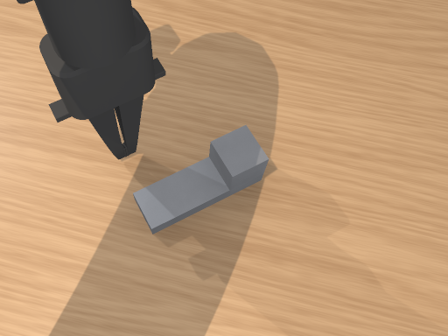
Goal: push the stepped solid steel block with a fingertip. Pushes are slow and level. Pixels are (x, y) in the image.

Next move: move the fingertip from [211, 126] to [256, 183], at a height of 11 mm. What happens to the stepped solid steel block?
It slides, and turns clockwise by about 35° (seen from above).
